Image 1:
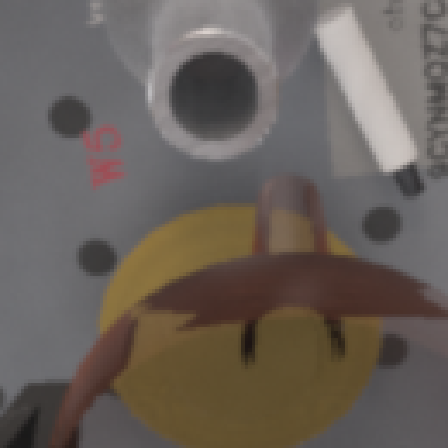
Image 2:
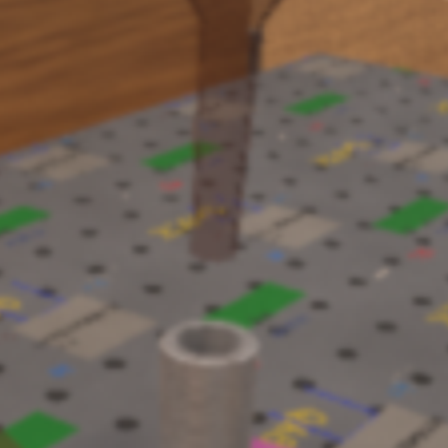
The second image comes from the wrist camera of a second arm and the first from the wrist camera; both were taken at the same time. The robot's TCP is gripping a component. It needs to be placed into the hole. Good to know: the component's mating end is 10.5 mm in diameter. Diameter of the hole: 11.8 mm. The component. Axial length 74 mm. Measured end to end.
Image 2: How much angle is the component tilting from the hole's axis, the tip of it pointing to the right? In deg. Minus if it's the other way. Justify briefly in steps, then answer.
Tip at (213, 252)
30 mm back along its center line: (226, 85)
If it were straight, that would be at (220, 82)
The difference has a component of 5.6 px to the right
At about 6.06 px/mm, that's 5.6 / 6.06 = 0.9 mm
Its tail end leans asin(0.9 / 30) = 2° that way, so its tip points to the left
Answer: -2

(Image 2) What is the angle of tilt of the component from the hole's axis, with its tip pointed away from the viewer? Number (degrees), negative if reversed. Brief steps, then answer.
If it were straight, the component would be seen about 68° from end-on
It's seen about 65° from end-on
Its tail end leans 68 - 65 = 3° toward the viewer, so its tip points away from the viewer
Answer: 3

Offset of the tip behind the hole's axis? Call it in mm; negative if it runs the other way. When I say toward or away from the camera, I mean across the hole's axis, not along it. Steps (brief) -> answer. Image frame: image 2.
Image 2: tip at (213, 252), hole at (209, 340)
Image 1: tip at (289, 205), hole at (214, 97)
Let g be the gap along the axis, d the offset away from image 2's camera, and s the offset to the right in image 2
s ≈ 0.1 mm
In image 2 it looks 15.8 mm out along the axis: 0.9 g + 0.44 d = 15.8
In image 1 it looks 9.1 mm across the axis (right is positive): 0.64 d - 0.76 s = 9.1
Solving: g = 10.5 mm, d = 14.3 mm
Answer: 14.3
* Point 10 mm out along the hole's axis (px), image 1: (215, 121)
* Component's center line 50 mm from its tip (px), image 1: (293, 394)
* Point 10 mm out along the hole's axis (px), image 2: (211, 287)
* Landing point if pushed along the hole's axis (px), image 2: (211, 306)
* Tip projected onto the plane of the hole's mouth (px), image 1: (284, 176)

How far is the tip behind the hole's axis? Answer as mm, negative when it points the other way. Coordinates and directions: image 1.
11.6

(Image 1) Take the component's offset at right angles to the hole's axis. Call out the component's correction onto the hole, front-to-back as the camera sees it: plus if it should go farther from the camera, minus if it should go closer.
-11.6 mm
